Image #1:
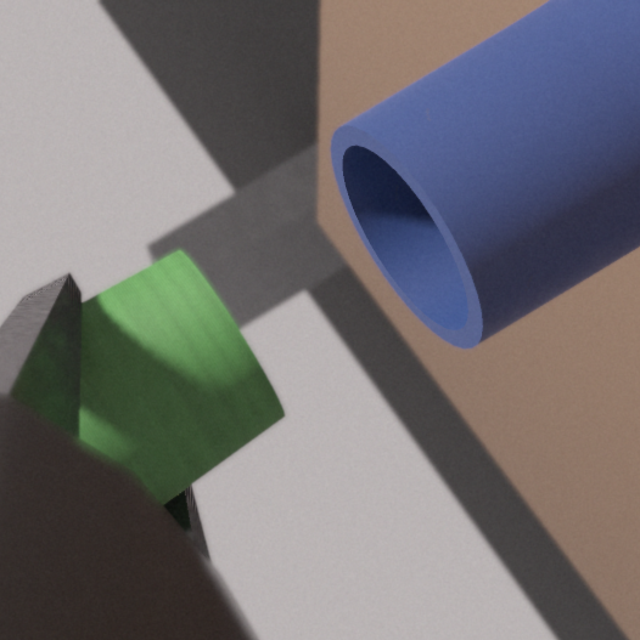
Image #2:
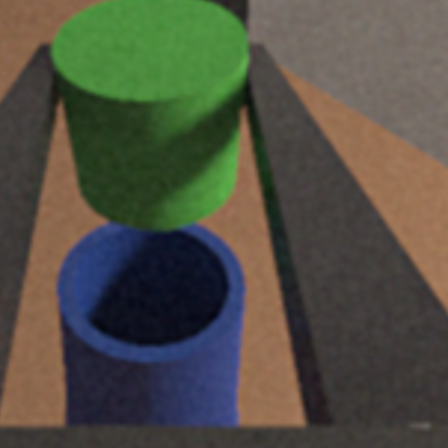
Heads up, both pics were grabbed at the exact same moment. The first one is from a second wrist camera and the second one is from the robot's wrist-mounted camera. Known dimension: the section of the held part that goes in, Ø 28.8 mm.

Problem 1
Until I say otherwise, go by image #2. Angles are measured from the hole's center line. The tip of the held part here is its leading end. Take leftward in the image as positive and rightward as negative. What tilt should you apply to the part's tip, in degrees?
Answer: 2.2°
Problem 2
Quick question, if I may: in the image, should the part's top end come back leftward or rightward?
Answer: It should come back 2.2° rightward.
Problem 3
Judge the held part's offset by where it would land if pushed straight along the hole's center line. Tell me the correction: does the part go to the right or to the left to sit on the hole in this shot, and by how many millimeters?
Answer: To the left, 0.9 millimeters
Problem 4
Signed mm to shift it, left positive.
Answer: 0.9 mm
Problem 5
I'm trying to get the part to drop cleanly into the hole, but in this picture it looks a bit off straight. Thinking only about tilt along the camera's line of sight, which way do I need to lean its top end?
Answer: Toward the camera
